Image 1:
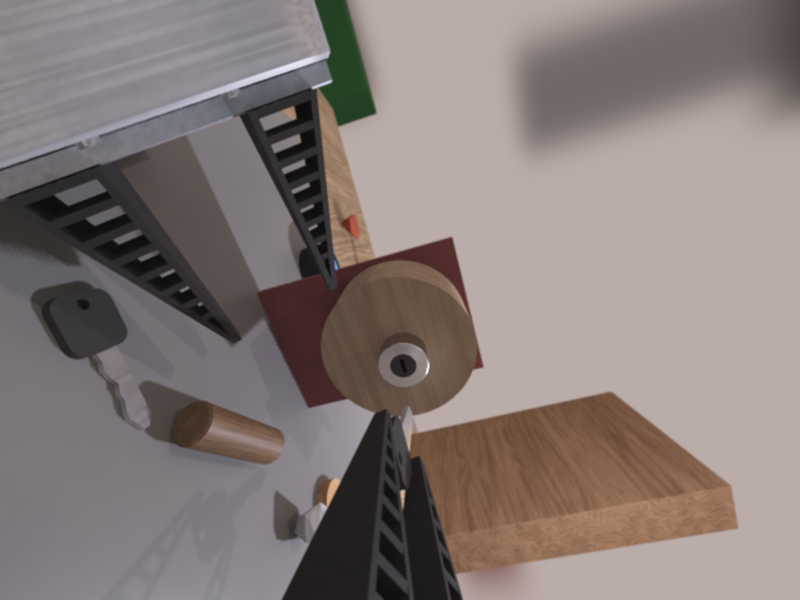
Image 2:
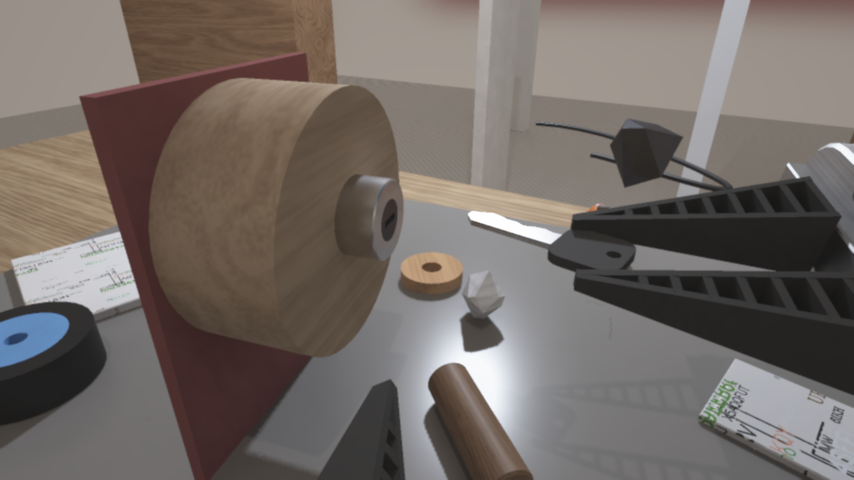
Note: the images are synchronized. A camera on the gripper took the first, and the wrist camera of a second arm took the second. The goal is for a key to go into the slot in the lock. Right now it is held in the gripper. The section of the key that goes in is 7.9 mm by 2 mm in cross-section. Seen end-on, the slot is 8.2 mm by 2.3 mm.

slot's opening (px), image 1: (403, 365)
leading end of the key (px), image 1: (409, 412)
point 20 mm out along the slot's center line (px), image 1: (402, 388)
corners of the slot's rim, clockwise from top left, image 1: (398, 359), (403, 358), (407, 372), (403, 372)
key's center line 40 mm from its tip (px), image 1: (398, 449)
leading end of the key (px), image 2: (470, 215)
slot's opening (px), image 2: (389, 220)
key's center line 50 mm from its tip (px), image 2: (623, 262)
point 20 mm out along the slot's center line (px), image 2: (449, 228)
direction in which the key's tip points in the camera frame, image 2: [-0.78, -0.28, 0.55]
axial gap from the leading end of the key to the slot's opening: 24 mm
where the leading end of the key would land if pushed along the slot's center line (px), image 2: (402, 206)
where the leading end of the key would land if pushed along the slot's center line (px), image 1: (409, 383)

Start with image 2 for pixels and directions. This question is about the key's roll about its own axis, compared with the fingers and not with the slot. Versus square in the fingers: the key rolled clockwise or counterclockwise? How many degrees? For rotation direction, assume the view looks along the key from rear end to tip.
clockwise, 11°

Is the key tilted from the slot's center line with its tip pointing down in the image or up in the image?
up

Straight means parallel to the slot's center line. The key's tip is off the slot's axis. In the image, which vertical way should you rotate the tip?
Down

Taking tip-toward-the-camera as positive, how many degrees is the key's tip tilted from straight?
-19 degrees

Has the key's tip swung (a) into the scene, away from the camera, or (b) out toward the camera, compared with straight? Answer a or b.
a

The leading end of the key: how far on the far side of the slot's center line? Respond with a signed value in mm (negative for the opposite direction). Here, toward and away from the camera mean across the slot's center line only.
10

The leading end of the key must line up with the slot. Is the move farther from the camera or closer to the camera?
closer

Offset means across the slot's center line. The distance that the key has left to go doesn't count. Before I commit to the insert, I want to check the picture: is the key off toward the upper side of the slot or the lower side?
It's off toward the upper side in the picture.

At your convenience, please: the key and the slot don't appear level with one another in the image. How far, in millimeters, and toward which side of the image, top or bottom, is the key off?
Toward the top, 5 mm
